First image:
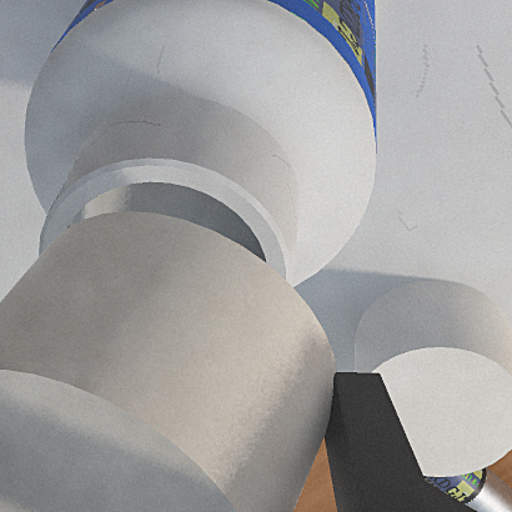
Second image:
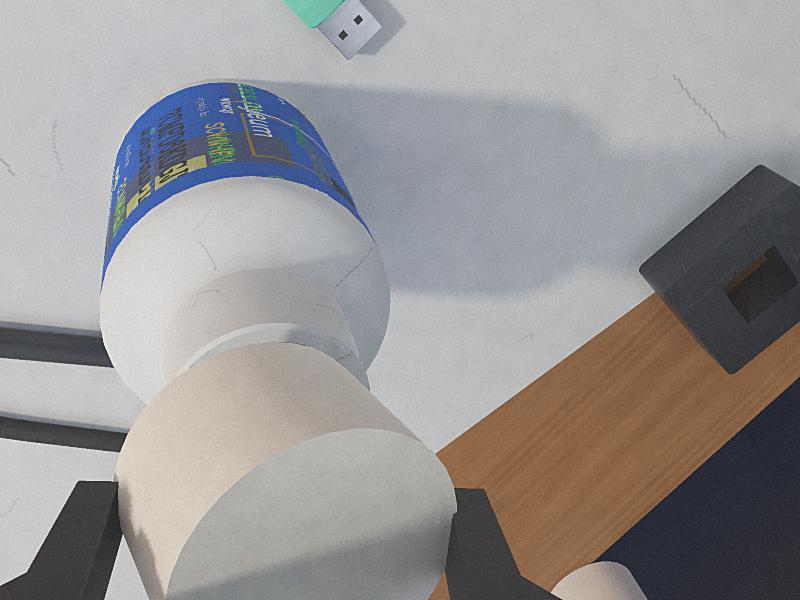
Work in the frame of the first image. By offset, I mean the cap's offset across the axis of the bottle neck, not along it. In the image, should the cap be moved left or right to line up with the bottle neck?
Left

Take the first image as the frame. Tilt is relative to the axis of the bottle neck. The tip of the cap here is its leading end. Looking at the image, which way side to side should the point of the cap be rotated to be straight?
Left

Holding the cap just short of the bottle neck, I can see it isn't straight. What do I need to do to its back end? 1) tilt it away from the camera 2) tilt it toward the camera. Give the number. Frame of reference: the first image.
2

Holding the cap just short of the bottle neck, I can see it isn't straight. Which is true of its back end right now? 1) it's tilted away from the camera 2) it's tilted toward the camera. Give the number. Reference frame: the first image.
1
